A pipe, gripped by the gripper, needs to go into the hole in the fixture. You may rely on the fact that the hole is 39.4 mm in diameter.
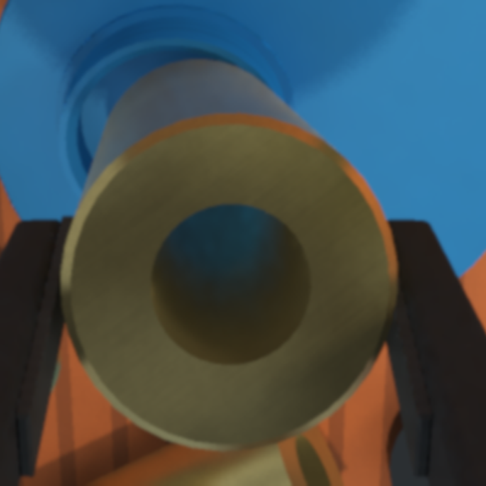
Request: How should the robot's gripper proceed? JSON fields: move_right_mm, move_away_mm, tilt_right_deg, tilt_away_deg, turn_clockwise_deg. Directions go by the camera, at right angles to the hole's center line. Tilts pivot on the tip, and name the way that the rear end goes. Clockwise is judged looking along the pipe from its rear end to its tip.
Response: {"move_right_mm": -5.0, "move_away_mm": 1.8, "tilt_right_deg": -2, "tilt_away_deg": 21, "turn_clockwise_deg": 0}
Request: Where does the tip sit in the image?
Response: (198, 157)
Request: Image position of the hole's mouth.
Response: (173, 144)
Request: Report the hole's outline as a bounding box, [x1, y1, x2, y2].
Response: [75, 54, 271, 229]
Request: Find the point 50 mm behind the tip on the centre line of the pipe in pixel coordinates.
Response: (210, 206)
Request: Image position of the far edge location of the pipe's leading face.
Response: (193, 255)
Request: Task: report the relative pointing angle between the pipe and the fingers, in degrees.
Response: 20.6°
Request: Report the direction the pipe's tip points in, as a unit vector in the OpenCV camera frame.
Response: [-0.06, 0.01, 1.00]
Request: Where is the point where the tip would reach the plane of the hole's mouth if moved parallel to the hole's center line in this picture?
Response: (198, 137)
